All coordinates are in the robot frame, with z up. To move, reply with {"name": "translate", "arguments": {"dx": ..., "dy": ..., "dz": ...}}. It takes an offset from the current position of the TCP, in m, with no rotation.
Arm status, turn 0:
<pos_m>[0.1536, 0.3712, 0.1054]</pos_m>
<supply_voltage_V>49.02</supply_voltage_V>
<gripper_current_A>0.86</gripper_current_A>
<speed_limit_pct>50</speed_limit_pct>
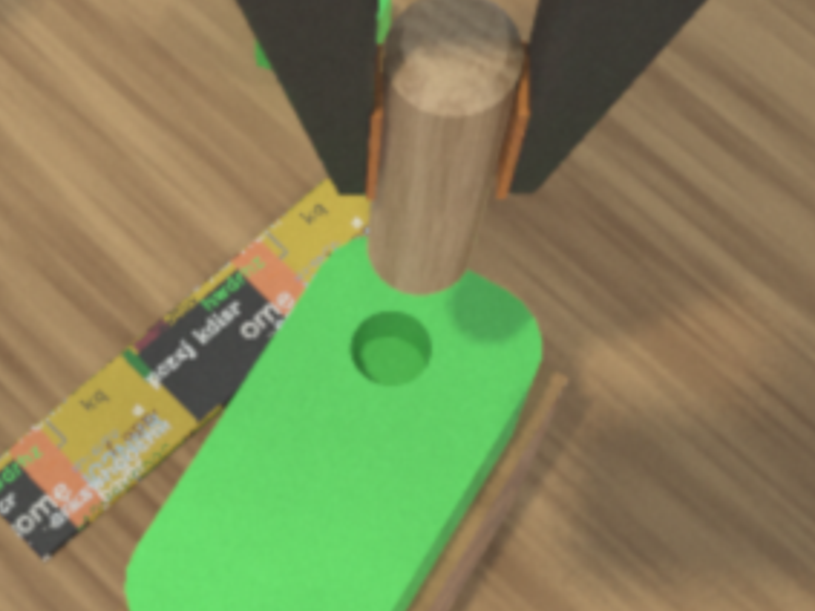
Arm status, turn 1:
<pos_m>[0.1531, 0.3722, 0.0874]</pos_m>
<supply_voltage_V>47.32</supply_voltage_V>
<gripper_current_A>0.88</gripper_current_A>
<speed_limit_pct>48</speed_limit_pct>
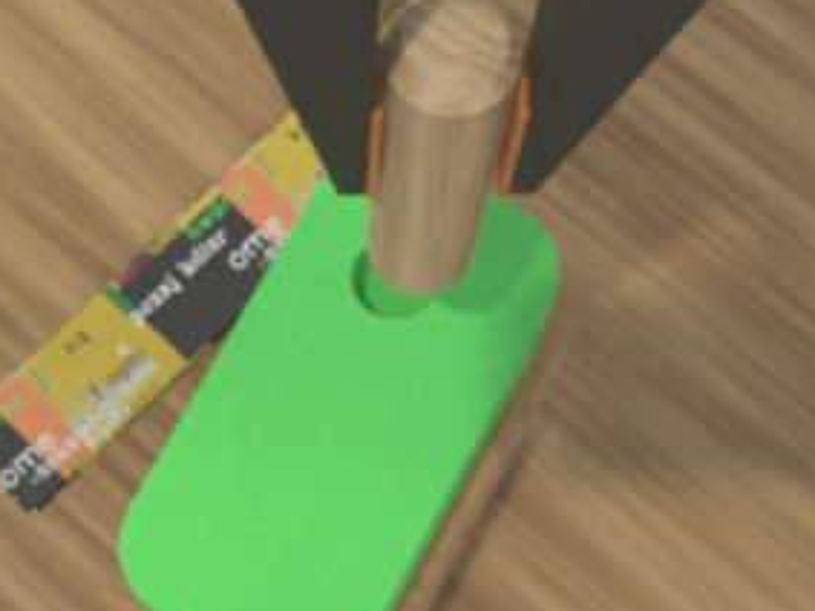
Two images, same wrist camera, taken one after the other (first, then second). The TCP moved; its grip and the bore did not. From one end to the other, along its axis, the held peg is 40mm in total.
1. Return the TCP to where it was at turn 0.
{"name": "translate", "arguments": {"dx": 0.0005, "dy": -0.0010, "dz": 0.0180}}
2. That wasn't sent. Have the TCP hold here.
{"name": "translate", "arguments": {"dx": 0.0000, "dy": 0.0000, "dz": 0.0000}}
